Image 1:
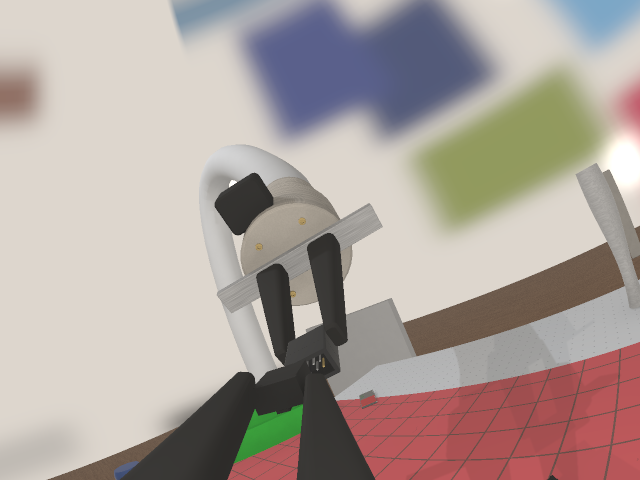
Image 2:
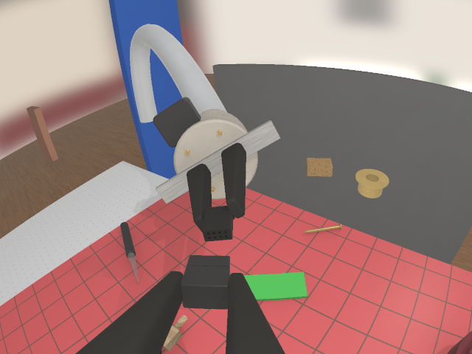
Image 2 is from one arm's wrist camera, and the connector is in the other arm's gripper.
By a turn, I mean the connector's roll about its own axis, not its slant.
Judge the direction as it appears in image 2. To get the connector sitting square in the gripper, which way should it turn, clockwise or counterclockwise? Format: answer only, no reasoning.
Counterclockwise

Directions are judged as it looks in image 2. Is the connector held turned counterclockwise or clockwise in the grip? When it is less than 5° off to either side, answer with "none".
Clockwise

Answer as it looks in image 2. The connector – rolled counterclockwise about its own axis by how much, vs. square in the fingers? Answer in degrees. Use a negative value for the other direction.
-21

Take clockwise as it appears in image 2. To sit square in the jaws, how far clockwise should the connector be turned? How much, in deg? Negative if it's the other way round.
-21
